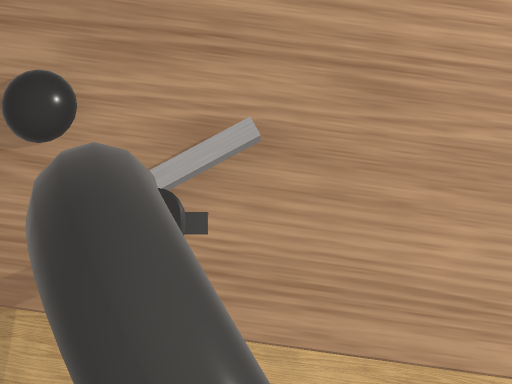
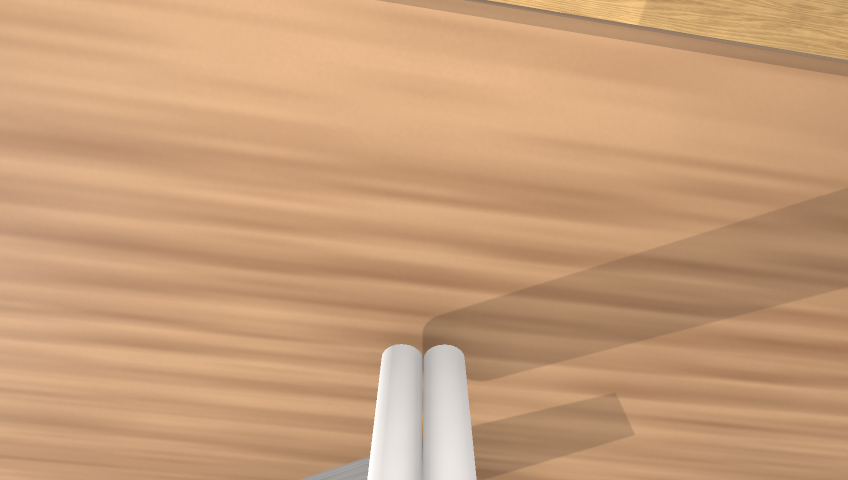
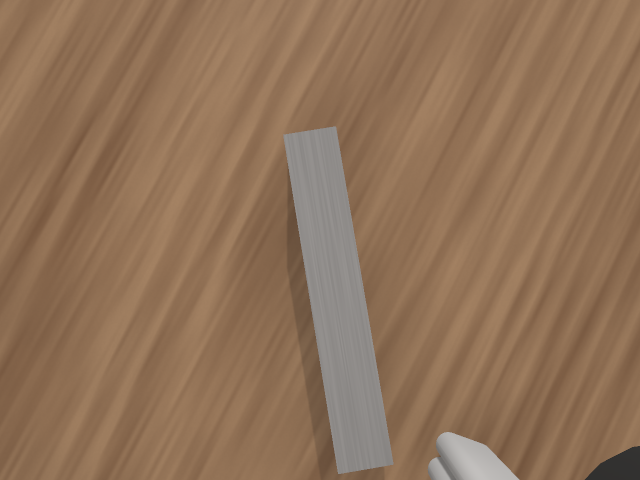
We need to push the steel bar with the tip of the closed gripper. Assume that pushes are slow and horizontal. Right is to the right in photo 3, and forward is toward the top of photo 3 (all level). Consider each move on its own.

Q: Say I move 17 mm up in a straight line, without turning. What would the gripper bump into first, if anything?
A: Nothing

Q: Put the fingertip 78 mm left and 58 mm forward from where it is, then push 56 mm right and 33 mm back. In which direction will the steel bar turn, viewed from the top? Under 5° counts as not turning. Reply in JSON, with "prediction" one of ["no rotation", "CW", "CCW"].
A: {"prediction": "CCW"}

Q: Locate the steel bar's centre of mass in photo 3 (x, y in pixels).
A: [335, 293]

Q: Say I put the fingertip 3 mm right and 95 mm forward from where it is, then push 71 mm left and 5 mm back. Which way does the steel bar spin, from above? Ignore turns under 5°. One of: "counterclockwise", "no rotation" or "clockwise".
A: counterclockwise

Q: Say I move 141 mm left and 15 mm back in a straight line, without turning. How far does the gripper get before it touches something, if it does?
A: About 22 mm

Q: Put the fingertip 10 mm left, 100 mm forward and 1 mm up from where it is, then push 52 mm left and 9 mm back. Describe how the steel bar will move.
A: It slides, and turns counterclockwise by about 25° (seen from above).
